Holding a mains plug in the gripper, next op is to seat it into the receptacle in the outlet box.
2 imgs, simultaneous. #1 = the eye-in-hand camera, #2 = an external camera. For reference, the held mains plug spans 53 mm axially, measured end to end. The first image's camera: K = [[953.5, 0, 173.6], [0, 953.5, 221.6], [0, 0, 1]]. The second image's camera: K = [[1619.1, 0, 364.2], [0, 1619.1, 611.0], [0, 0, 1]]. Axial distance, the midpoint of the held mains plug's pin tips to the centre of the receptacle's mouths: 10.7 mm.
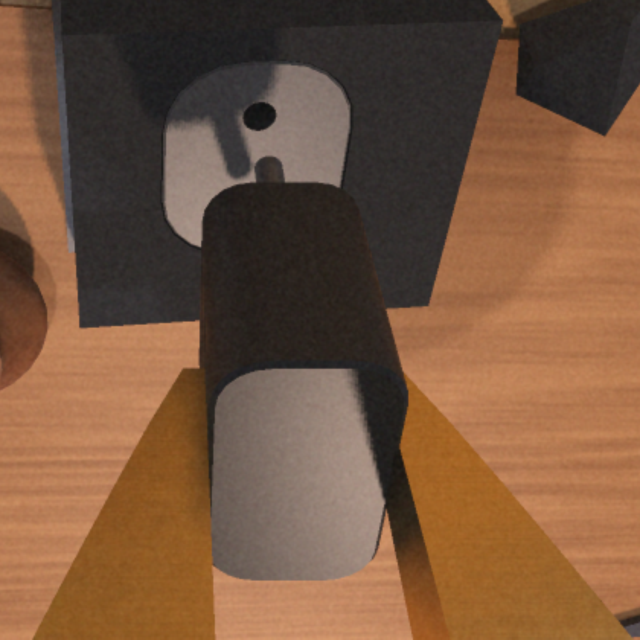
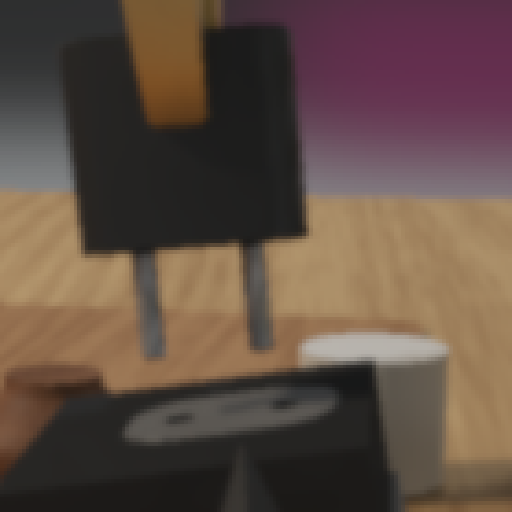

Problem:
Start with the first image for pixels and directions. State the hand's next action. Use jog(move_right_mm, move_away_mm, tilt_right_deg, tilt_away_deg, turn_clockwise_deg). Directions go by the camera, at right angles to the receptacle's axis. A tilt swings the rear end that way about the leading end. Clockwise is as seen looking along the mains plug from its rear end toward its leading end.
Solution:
jog(0.9, -2.3, 5, 5, 1)
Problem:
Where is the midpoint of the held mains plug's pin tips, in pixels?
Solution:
[264, 216]
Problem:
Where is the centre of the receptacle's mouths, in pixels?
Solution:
[255, 164]
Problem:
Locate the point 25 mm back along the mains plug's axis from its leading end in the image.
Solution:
[278, 321]
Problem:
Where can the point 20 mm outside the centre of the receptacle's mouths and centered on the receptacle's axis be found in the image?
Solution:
[278, 242]
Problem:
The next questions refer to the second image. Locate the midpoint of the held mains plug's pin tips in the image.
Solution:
[208, 354]
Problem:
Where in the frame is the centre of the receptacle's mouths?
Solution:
[232, 411]
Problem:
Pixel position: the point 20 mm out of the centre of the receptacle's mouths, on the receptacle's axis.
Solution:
[213, 300]
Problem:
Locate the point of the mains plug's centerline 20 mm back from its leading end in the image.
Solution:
[196, 238]
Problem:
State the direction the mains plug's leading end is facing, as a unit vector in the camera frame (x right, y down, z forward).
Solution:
[0.08, 0.97, 0.24]
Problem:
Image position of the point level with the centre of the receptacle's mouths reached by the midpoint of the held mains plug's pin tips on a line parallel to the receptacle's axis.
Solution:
[218, 413]
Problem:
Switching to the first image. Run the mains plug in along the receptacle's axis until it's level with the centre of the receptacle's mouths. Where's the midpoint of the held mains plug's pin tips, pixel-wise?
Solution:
[253, 176]
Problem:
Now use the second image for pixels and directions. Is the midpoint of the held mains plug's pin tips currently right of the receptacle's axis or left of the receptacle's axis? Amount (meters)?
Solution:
0.0024 m left
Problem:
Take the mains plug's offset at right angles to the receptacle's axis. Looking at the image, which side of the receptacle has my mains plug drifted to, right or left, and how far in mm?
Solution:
Left, 2.4 mm
